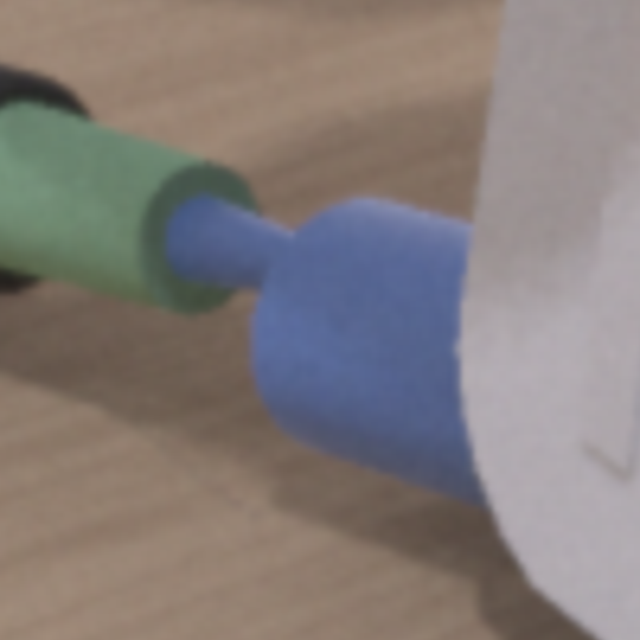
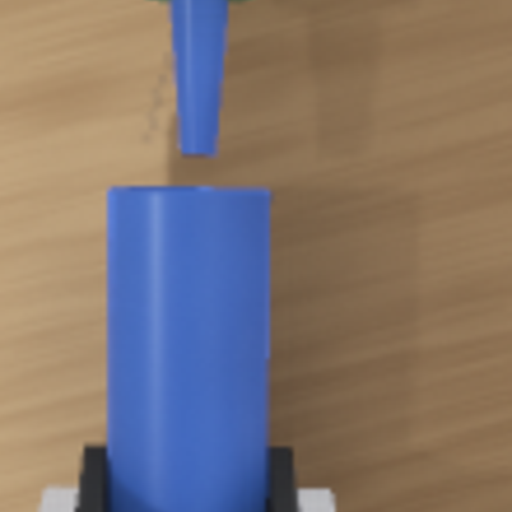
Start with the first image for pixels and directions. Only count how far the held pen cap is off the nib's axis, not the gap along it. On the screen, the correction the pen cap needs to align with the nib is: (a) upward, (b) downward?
(a) upward
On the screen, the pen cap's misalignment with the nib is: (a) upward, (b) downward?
(b) downward
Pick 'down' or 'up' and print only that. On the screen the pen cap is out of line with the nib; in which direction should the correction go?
up
